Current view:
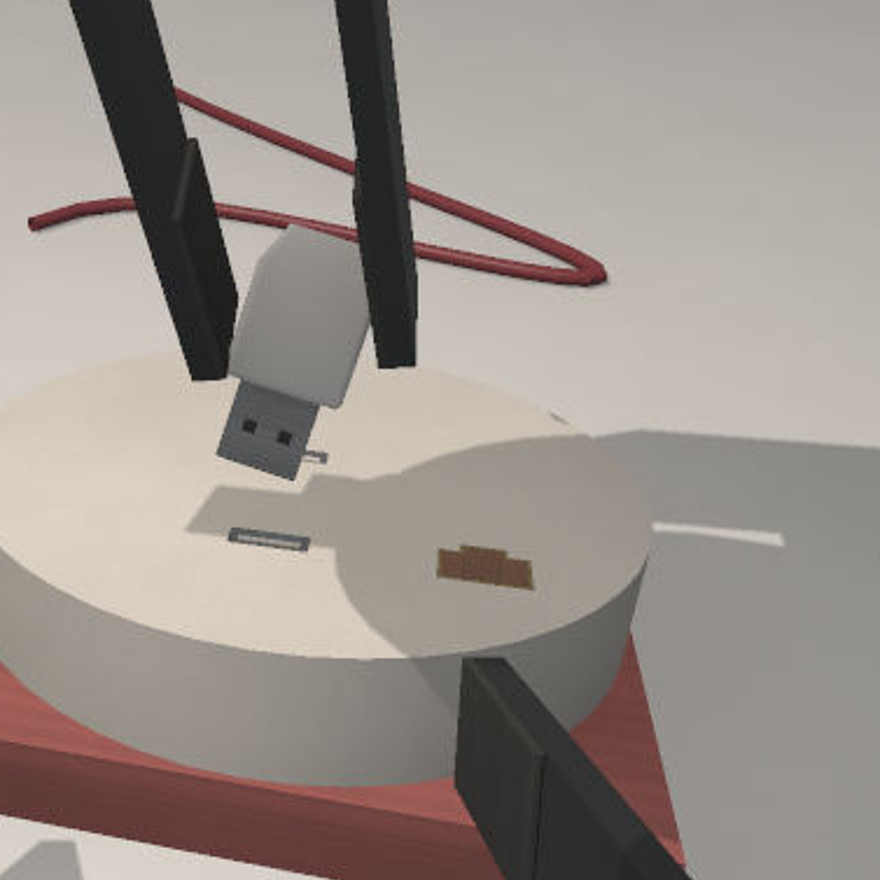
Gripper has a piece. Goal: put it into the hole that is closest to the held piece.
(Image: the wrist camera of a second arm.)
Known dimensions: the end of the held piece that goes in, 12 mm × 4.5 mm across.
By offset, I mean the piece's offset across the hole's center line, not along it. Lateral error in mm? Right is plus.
-3 mm
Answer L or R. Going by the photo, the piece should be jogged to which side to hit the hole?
R
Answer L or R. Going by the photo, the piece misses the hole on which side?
L
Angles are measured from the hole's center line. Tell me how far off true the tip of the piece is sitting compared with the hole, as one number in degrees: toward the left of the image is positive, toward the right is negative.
14°
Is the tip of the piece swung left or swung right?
It's swung left.
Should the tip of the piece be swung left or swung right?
It should be swung right.
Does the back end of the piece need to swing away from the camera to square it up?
No
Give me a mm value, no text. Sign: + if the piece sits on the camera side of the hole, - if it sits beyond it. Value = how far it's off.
2
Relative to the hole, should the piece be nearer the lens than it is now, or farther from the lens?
Farther
